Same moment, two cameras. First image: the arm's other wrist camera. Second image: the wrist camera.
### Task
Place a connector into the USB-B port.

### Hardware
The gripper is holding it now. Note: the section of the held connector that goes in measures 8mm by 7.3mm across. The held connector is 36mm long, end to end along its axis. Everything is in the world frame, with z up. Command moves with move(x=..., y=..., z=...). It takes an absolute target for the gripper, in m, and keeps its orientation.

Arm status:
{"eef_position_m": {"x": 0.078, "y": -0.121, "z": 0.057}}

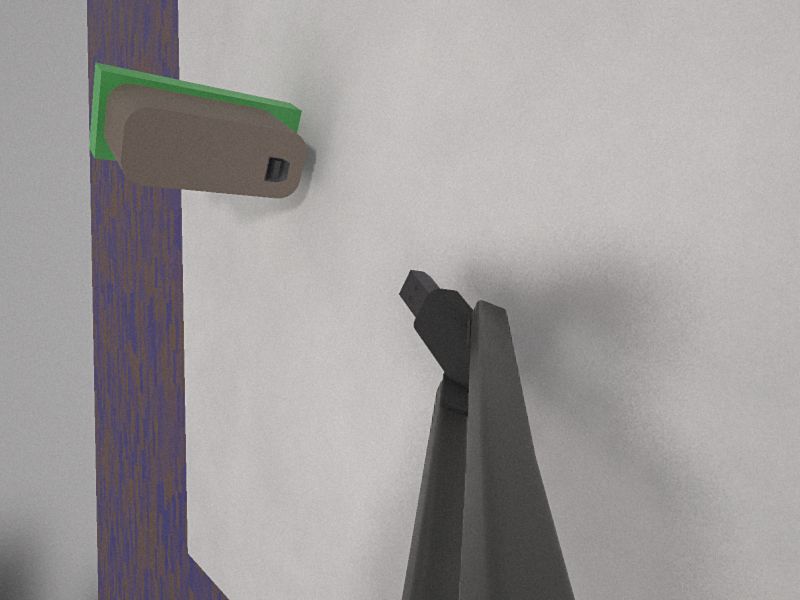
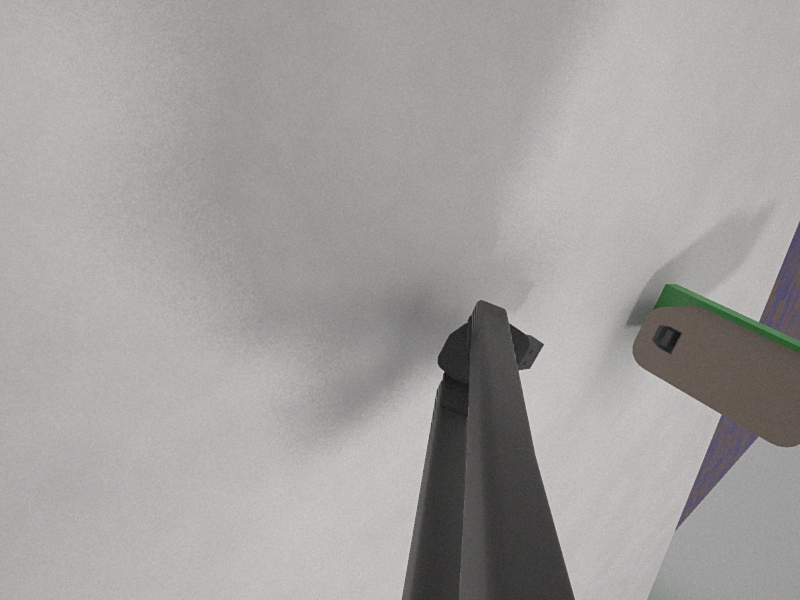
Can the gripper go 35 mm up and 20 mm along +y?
move(x=0.078, y=-0.101, z=0.092)
